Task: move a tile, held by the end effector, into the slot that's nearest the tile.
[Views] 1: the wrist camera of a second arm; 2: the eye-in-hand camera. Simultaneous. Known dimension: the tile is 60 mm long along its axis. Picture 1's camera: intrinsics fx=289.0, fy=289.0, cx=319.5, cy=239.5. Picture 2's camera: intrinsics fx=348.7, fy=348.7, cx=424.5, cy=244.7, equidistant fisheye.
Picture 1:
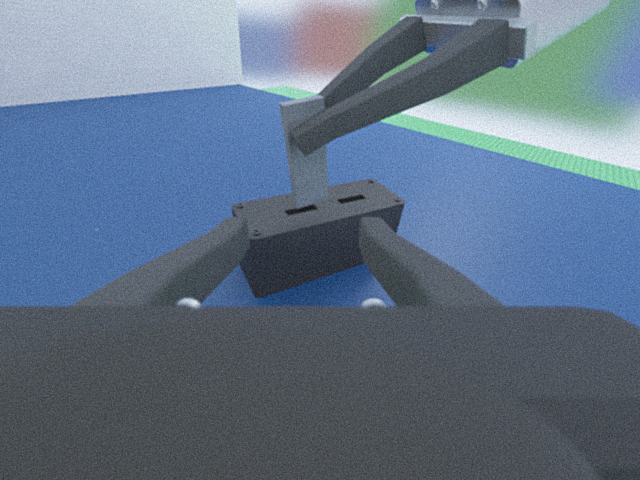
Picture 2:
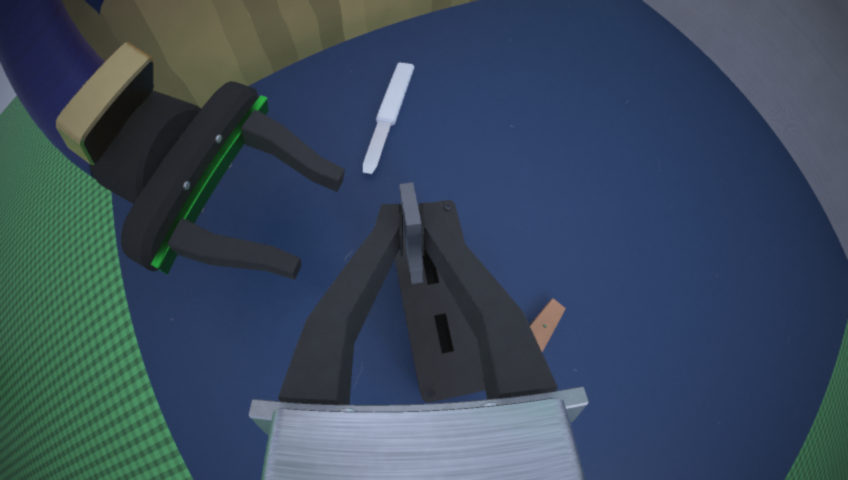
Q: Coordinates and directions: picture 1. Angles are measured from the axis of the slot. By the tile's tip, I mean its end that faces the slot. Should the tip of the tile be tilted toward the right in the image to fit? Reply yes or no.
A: no
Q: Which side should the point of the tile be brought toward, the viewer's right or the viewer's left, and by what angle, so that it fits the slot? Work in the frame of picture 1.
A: The viewer's left, 7.7°
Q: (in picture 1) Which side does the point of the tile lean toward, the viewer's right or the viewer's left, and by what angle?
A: The viewer's right, 7.7°
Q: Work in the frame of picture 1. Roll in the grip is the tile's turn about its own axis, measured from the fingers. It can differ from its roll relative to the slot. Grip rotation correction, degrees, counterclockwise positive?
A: -7.2°
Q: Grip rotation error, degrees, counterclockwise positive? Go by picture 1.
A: +7.2°
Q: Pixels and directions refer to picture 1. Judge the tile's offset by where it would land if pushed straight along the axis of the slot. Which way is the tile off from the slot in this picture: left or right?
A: right
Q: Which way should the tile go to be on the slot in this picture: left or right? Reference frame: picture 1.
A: left
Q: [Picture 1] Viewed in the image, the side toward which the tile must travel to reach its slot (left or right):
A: Left
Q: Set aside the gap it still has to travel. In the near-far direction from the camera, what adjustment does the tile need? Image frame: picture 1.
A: Move it farther from the camera.
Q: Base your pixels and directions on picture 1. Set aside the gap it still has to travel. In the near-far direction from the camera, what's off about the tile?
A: It's too near the camera.
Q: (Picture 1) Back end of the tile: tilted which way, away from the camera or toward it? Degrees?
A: Toward the camera, 4.4°
